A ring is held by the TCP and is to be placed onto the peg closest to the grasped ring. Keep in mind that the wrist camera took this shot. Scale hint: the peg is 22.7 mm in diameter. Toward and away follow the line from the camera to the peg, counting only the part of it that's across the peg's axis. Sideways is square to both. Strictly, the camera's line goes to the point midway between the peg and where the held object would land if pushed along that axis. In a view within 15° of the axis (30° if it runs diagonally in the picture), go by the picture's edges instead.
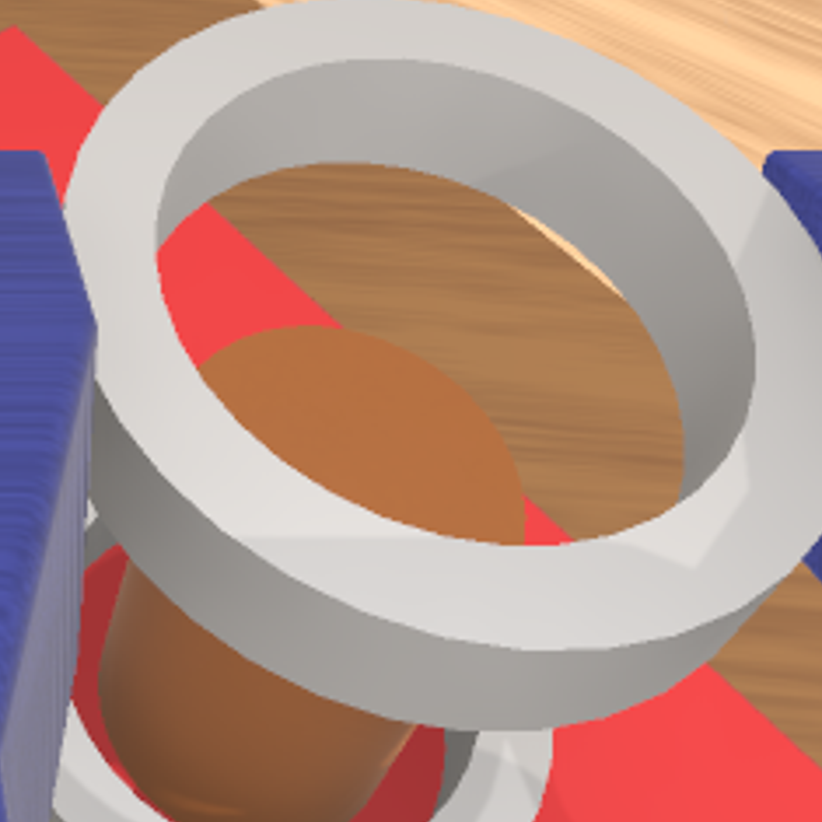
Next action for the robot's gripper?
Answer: It's lined up and straight, so slide it straight on.
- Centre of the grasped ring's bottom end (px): x=400, y=373
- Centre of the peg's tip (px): x=342, y=475
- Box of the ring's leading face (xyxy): [44, 101, 780, 733]
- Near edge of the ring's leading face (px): x=266, y=672
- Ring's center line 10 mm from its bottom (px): x=446, y=274
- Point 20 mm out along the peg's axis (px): x=421, y=298
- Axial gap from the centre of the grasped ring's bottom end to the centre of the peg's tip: 0.0138 m
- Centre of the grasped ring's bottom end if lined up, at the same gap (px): x=394, y=359
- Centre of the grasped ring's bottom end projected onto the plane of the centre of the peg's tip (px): x=347, y=489
